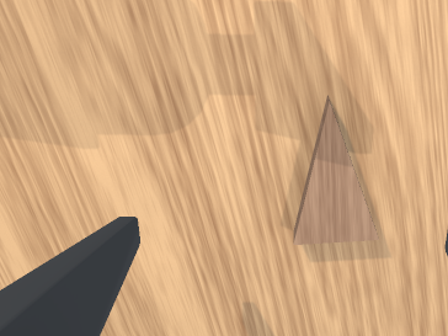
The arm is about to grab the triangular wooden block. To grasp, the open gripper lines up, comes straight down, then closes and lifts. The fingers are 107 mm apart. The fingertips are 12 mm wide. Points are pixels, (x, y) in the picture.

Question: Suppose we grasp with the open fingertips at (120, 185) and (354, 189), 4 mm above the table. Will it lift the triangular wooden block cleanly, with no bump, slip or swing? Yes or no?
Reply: No
